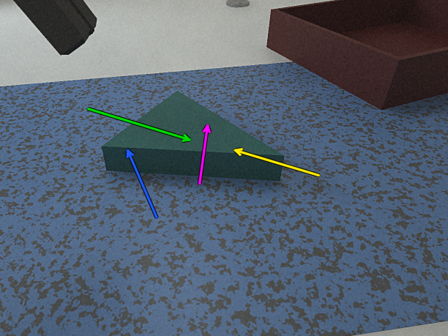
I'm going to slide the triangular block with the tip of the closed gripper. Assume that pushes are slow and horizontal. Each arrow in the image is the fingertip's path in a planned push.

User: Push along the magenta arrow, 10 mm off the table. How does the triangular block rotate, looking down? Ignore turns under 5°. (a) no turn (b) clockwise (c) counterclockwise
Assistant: c
